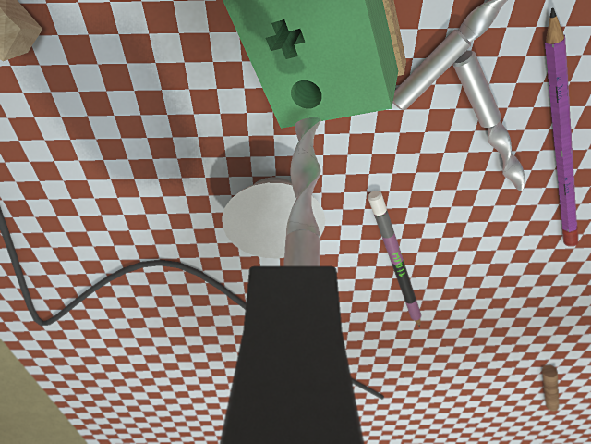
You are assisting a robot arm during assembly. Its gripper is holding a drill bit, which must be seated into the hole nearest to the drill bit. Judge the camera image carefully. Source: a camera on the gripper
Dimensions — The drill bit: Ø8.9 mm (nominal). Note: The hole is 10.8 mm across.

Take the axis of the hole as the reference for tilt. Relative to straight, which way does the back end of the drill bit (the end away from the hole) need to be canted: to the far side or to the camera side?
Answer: Camera side

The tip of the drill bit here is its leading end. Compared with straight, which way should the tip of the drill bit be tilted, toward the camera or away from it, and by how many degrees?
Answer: Away from the camera, 3°

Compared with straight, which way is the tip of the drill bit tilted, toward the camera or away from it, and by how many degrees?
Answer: Toward the camera, 3°

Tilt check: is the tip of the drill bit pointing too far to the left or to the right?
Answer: left

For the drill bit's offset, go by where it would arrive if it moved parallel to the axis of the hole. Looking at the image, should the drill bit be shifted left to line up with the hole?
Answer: Yes

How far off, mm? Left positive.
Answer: -3.8 mm

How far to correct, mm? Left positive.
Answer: 3.8 mm
